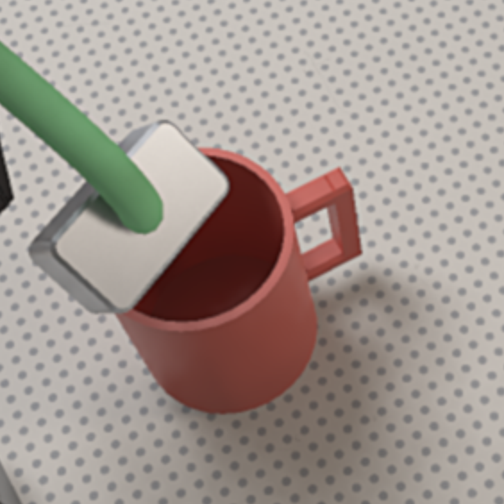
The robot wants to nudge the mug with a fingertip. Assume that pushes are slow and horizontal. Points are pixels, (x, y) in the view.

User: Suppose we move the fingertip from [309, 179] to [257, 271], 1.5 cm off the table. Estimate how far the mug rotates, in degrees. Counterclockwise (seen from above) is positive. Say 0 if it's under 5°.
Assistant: 0
